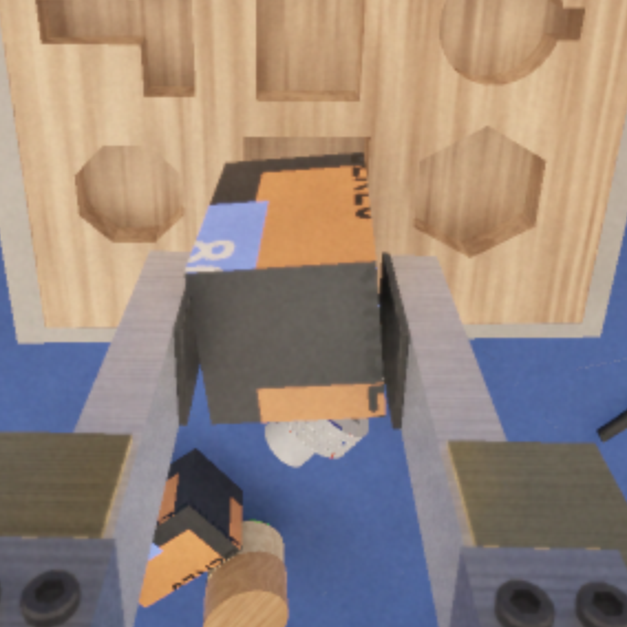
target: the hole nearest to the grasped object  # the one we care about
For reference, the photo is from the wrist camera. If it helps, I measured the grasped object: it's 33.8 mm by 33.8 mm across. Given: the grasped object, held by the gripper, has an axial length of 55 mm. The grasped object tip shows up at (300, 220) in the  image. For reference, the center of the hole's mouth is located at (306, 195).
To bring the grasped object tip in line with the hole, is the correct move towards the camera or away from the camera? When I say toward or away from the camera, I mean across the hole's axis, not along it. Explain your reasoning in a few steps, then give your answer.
Tip at (300, 220), hole at (306, 195)
Gap along the axis ≈ 28.4 mm
Pushed straight in, it lands at (295, 177)
Its miss has a component of 18.5 px towards the camera
Scale that way ≈ 3.19 px/mm
Offset = 18.5 / 3.19 = 5.8 mm
Answer: Away
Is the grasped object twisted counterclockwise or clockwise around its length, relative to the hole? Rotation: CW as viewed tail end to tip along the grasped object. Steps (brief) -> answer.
Across its tip, its midline runs from (234, 224) to (367, 215)
Matched to the hole, that would run from (233, 217) to (367, 222)
So it's rolled about 7° counterclockwise
Answer: Counterclockwise
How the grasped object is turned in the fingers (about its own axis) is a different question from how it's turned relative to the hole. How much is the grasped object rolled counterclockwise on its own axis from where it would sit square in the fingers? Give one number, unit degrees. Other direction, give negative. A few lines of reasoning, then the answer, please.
Across its tip, its midline runs from (234, 224) to (367, 215)
Square in the fingers, that would run from (233, 218) to (367, 222)
So it's rolled about 7° counterclockwise
Answer: +7
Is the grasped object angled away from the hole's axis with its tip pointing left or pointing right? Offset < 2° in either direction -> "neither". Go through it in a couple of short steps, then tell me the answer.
Tip at (300, 220)
50 mm back along its center line: (290, 331)
If it were straight, that would be at (314, 333)
The difference has a component of 23.5 px left
At about 5.26 px/mm, that's 23.5 / 5.26 = 4.5 mm
Its tail end leans asin(4.5 / 50) = 5° that way, so its tip points right
Answer: Right
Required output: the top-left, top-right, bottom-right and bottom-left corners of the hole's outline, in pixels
(244, 136), (370, 137), (363, 248), (245, 249)
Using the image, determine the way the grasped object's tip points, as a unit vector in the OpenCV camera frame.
[0.05, -0.41, 0.91]
